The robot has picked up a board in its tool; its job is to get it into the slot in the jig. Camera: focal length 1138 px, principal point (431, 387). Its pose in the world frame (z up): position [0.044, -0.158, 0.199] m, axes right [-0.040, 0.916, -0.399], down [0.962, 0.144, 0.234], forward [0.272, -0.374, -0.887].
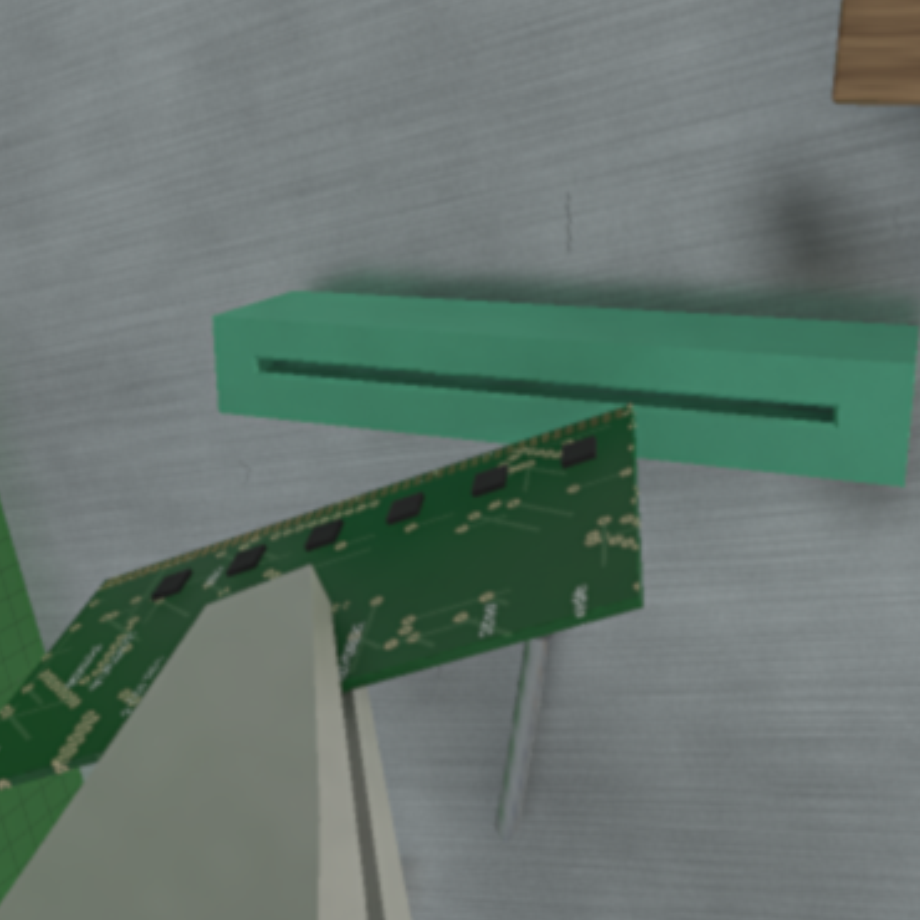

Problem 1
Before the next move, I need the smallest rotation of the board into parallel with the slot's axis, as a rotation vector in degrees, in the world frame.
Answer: [15, -6, 0]
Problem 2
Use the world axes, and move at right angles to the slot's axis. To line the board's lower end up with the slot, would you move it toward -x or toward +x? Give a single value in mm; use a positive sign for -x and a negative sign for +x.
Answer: 20
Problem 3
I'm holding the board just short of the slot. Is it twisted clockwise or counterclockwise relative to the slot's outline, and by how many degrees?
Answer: Counterclockwise, 20.5 degrees.
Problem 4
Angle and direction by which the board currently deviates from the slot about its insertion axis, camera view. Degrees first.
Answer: 20.5° counterclockwise
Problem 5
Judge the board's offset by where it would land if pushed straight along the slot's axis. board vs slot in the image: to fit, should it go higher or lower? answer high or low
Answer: high
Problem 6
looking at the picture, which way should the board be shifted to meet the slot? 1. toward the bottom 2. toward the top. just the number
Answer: 2
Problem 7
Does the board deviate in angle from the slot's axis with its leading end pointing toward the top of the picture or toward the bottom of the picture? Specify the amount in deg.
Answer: up, 6.5°
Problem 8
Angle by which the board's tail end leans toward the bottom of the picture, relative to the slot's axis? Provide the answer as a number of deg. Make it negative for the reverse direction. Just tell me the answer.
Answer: 6.5
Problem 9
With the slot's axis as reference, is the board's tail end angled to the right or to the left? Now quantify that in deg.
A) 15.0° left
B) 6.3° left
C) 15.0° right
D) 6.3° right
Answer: C
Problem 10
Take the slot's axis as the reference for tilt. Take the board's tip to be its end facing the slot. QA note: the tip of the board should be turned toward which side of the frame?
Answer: Right
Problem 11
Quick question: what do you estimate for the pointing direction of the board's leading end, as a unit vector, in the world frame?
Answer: [-0.10, -0.26, -0.96]
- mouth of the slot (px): (514, 388)
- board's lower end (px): (351, 501)
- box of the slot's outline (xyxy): [264, 360, 821, 423]
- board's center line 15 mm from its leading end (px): (331, 545)
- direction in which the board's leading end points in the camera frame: [0.14, -0.36, 0.92]
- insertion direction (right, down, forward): [0.40, -0.23, 0.89]
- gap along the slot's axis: 12 mm
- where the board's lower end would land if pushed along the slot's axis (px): (383, 479)
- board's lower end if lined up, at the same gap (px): (488, 406)
